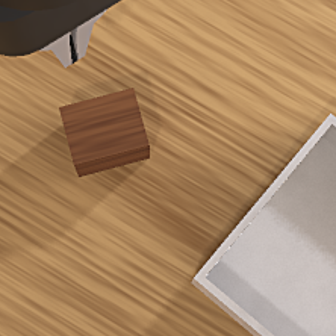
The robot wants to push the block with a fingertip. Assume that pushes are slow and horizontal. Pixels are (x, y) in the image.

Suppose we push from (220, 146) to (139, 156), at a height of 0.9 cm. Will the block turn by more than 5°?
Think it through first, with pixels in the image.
In the image, it goes mostly left.
The center of mass is at (105, 133). Projected to the push's height, it's at (106, 137).
The push's line passes below the center of mass.
Pushing left, below the center of mass, turns it clockwise.
Answer: Yes
